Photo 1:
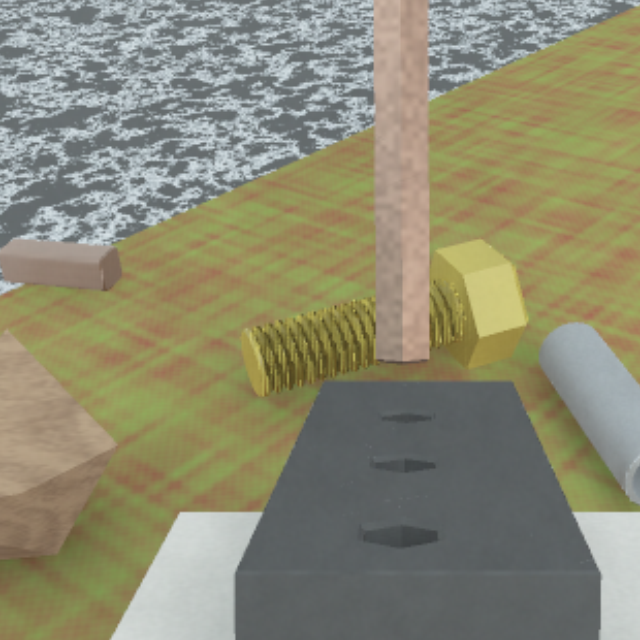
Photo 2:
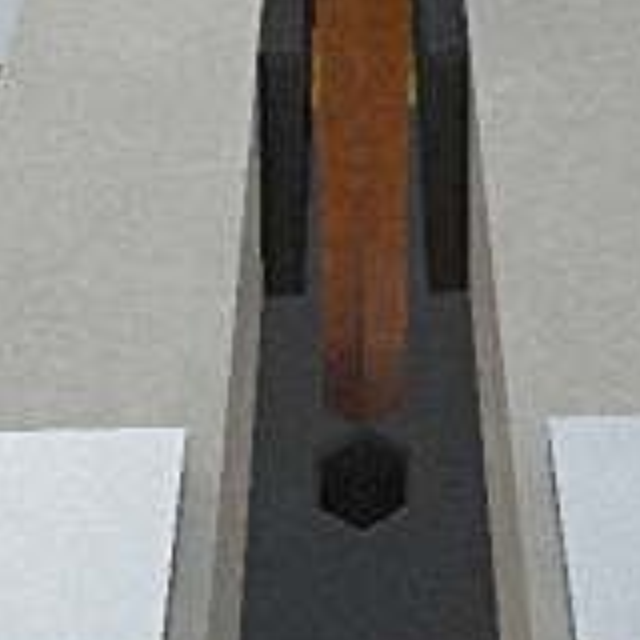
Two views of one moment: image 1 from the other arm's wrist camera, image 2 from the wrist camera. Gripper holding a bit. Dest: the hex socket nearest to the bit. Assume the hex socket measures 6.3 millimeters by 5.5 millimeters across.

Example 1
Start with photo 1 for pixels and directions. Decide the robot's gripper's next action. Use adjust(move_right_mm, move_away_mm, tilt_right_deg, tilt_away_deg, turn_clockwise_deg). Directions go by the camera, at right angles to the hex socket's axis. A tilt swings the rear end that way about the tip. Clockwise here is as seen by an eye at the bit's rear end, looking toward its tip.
adjust(0.2, -0.2, 0, 0, 0)
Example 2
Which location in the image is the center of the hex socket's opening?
(404, 462)
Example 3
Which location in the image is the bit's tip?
(403, 360)
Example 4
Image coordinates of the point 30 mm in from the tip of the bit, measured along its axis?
(401, 26)
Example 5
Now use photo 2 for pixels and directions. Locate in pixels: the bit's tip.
(363, 389)
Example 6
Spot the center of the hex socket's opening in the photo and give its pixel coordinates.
(362, 478)
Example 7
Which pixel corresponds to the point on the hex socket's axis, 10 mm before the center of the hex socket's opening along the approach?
(361, 382)
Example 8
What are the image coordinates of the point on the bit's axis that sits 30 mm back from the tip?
(362, 52)
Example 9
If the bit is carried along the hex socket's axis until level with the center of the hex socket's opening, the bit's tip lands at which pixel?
(364, 481)
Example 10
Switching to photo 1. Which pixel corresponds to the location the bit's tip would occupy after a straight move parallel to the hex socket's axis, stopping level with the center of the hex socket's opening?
(403, 461)
